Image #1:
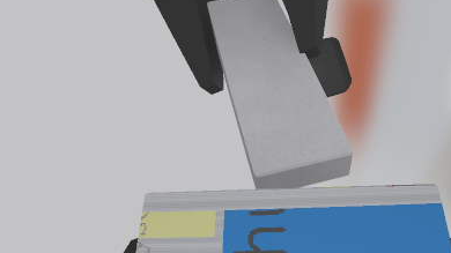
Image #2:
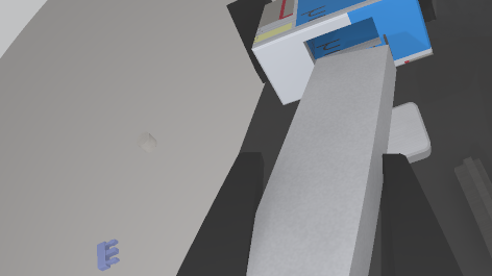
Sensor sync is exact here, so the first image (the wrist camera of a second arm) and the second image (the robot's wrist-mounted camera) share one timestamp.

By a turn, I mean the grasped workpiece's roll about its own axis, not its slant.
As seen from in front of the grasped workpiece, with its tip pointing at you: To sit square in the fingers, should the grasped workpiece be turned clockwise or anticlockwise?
anticlockwise
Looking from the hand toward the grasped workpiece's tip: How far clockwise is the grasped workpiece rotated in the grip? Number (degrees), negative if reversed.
-22
